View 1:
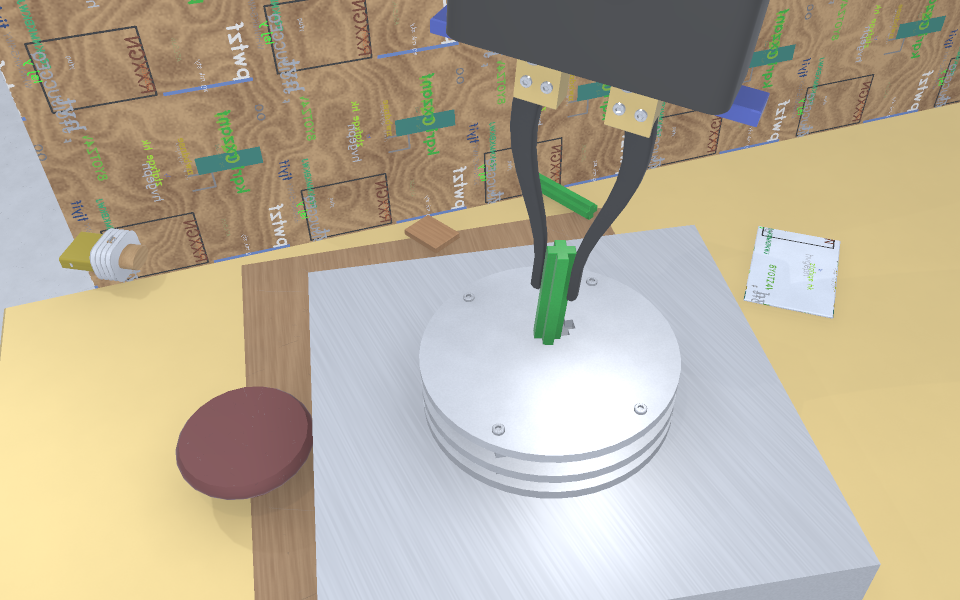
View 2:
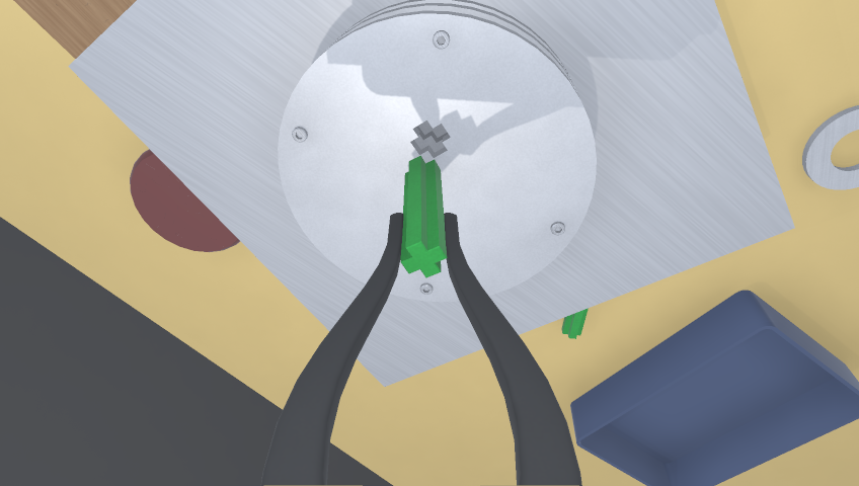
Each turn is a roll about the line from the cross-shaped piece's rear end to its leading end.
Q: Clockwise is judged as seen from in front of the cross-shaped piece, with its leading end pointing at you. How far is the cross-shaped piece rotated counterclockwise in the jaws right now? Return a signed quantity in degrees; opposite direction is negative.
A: -28
